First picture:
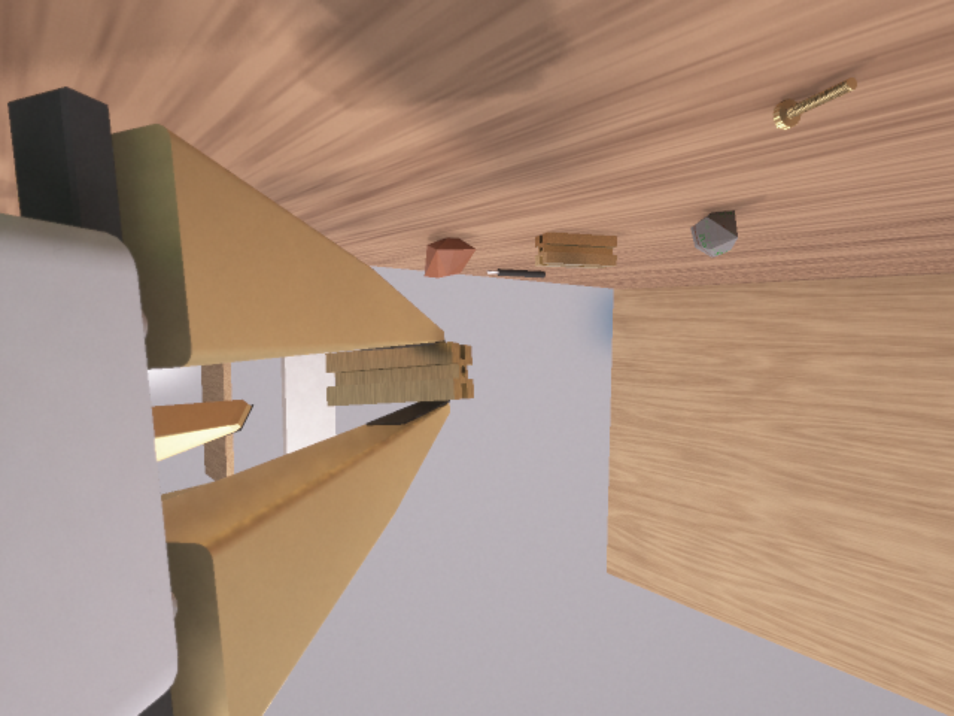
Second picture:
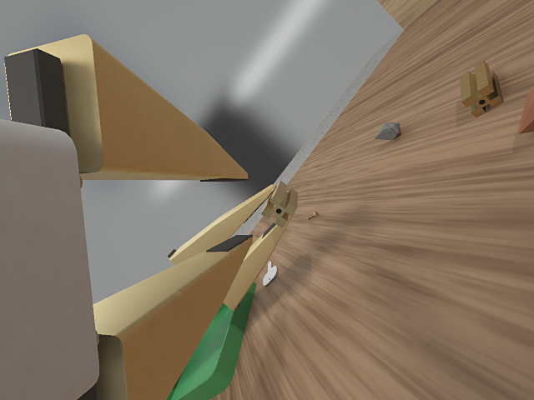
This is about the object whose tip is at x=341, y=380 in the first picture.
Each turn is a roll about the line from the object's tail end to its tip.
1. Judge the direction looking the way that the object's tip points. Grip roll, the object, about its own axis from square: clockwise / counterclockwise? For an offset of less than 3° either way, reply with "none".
Clockwise
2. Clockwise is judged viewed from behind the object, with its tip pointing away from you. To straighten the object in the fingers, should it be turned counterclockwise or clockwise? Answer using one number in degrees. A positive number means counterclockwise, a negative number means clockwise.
+6.9
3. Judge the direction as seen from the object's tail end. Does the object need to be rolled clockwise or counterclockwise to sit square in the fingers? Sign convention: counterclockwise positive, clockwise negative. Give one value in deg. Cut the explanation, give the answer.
+6.9
